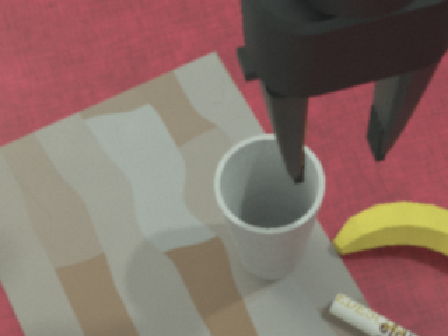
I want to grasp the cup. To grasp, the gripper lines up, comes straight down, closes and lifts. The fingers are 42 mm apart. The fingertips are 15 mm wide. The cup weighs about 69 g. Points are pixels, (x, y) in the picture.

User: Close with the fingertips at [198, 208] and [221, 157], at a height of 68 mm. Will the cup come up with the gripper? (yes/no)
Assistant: no
